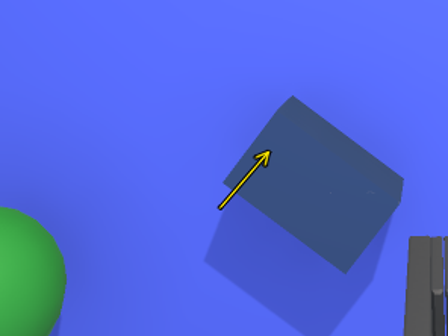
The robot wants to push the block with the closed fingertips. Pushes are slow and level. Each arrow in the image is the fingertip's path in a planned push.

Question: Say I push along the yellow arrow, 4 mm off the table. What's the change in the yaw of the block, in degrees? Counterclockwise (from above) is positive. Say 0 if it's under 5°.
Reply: -25
